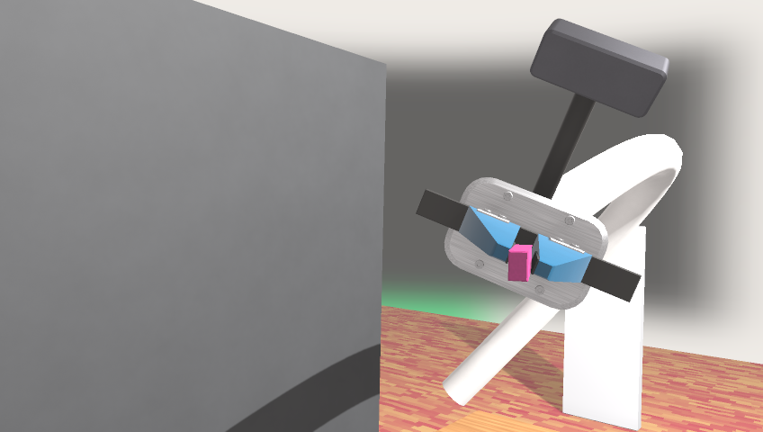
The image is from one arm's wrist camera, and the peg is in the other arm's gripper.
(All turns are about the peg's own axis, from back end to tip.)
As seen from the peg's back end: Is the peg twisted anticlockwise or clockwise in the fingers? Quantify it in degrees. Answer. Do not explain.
clockwise, 21°

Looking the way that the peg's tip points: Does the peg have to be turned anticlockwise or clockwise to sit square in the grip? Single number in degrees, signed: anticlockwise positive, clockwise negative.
21
